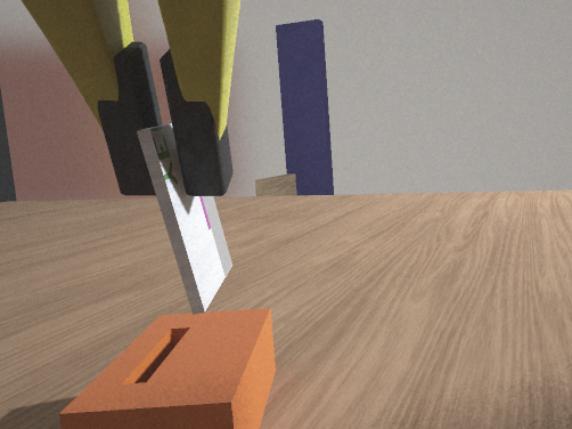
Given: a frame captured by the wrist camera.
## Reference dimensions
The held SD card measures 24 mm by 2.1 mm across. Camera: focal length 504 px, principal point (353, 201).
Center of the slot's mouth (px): (160, 352)
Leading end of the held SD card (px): (215, 287)
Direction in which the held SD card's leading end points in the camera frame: [0.21, 0.95, 0.21]
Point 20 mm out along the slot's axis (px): (149, 255)
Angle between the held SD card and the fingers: 25°
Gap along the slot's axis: 13.5 mm
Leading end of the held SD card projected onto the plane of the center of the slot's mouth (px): (221, 354)
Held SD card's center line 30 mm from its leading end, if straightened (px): (200, 131)

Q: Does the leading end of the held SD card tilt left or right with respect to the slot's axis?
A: Right

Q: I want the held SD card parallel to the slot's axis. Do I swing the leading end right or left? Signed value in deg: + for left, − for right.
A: +10

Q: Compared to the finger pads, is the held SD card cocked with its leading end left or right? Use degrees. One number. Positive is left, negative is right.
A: -13

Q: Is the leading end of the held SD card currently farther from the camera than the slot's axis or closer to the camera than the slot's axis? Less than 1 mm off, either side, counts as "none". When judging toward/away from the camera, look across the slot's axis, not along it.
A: Closer

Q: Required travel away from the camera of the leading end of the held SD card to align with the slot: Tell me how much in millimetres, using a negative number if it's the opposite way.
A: +7.1

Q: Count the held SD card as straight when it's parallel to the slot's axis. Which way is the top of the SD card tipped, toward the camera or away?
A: toward

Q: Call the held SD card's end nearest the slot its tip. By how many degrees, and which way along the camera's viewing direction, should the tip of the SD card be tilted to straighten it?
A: 2° toward the camera
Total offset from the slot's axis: 13.5 mm
